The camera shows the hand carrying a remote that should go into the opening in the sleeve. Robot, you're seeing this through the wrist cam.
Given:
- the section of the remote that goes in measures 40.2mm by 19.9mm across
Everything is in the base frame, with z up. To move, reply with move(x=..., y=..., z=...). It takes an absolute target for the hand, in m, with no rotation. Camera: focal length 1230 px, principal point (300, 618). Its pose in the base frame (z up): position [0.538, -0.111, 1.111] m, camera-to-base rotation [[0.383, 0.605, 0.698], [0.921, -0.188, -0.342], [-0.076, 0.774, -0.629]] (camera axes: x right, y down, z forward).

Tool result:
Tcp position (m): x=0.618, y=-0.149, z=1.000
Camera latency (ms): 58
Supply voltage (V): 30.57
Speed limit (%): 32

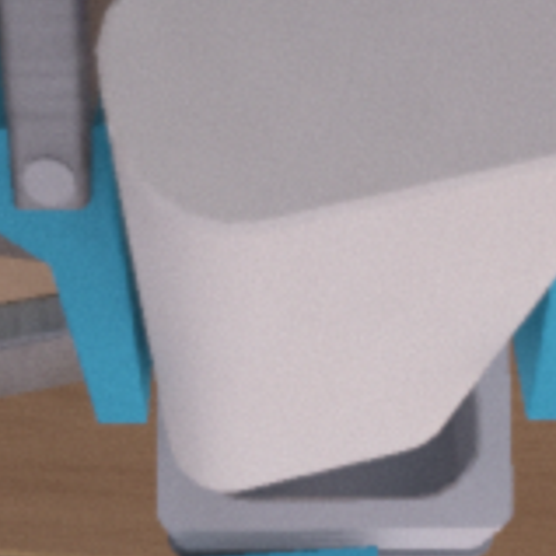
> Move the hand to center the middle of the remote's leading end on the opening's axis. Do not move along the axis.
move(x=0.619, y=-0.145, z=1.000)

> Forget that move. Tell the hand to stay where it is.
move(x=0.618, y=-0.149, z=1.000)
